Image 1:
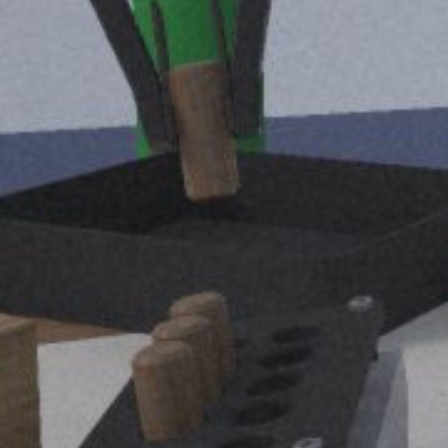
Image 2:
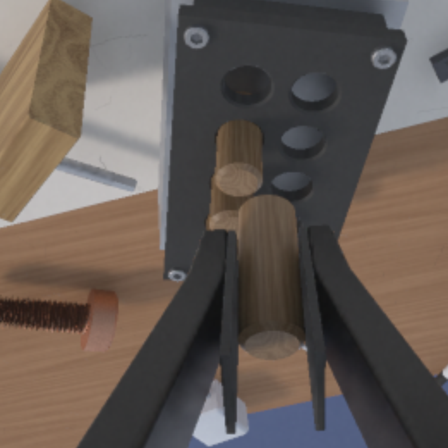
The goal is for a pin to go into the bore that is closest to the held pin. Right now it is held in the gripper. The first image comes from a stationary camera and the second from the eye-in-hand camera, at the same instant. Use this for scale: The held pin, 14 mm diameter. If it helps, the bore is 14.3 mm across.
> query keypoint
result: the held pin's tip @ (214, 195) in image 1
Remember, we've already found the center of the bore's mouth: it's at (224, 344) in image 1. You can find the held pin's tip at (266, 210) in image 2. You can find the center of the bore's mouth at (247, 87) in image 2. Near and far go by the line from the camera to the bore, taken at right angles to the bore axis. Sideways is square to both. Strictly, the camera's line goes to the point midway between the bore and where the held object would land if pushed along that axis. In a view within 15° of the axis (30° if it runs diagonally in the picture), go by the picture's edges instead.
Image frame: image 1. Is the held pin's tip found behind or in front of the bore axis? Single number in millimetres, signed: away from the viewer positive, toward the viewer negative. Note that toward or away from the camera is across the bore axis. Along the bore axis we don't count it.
-5.5
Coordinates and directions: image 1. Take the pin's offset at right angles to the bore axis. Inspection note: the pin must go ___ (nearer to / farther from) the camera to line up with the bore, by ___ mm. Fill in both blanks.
Farther from, 5.5 mm
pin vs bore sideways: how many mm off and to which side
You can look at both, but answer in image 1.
4.2 mm, right
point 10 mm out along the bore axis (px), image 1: (218, 310)
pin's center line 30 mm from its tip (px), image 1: (196, 88)
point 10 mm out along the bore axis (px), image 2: (247, 108)
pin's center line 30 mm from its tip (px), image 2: (271, 317)
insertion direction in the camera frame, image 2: [-0.01, -0.67, 0.74]
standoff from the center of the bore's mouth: 43.7 mm
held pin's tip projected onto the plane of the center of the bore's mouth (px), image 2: (263, 100)
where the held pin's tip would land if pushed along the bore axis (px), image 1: (240, 346)
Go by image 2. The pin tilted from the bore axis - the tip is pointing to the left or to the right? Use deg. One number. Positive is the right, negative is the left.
0
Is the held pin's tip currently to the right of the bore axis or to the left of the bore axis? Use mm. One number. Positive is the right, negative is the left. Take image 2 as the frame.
4.7
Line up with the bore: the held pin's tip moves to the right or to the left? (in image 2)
left
